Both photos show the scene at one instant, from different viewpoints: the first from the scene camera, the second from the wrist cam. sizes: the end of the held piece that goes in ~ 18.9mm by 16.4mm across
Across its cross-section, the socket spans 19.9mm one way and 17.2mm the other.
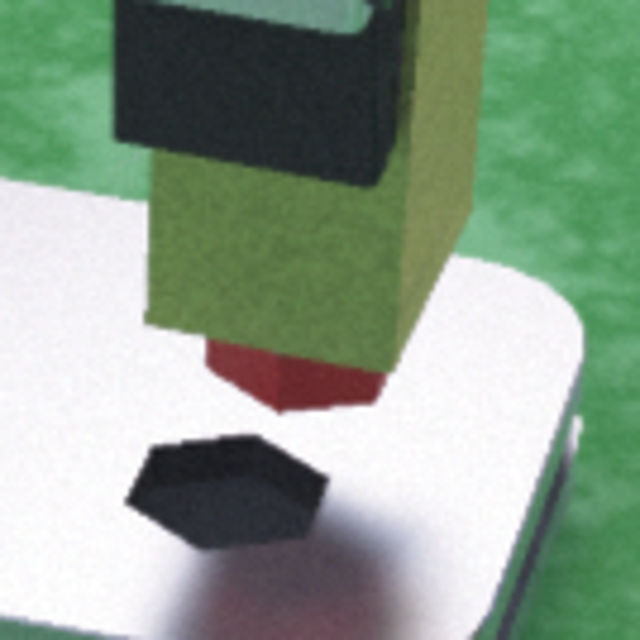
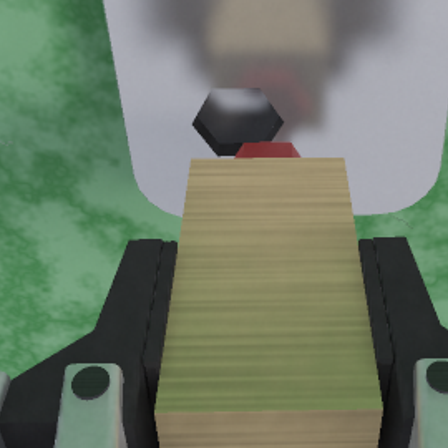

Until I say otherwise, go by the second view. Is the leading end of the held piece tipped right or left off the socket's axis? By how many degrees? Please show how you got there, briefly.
Leading end at (267, 173)
50 mm back along its center line: (269, 378)
If it were straight, that would be at (266, 377)
The difference has a component of 3.0 px right
At about 6.76 px/mm, that's 3.0 / 6.76 = 0.4 mm
Its back end leans asin(0.4 / 50) = 0° that way
So: 0 deg

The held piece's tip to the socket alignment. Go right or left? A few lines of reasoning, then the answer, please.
Leading end at (267, 173), socket at (237, 123)
Gap along the axis ≈ 11.1 mm
Pushed straight in, it lands at (268, 142)
Its miss has a component of 31.2 px right
Scale that way ≈ 4.63 px/mm
Offset = 31.2 / 4.63 = 6.7 mm
So: Left

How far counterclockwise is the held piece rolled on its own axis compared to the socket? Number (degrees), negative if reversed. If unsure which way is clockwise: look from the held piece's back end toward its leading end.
-2

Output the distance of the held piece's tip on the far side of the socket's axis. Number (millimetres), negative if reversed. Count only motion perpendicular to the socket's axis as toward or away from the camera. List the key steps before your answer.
The second view: leading end at (267, 173), socket at (237, 123)
The first view: leading end at (304, 362), socket at (227, 490)
Let g be the gap along the axis, d the offset away from the second view's camera, and s the offset to the right in the second view
s ≈ 6.7 mm
In the second view it looks 9.8 mm out along the axis: 0.55 g + 0.84 d - 0.03 s = 9.8
In the first view it looks 12.0 mm out along the axis: 0.81 g - 0.17 d + 0.55 s = 12.0
Solving: g = 11.2 mm, d = 4.6 mm
So: 4.6

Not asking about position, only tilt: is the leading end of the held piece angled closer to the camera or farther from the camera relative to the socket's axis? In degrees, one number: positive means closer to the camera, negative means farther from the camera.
0
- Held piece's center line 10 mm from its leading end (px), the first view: (310, 270)
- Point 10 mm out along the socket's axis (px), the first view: (231, 400)
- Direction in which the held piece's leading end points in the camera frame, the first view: [0.00, 0.85, 0.53]
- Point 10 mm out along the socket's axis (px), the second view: (235, 150)
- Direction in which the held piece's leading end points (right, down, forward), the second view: [-0.03, -0.58, 0.82]
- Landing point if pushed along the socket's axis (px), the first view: (299, 462)
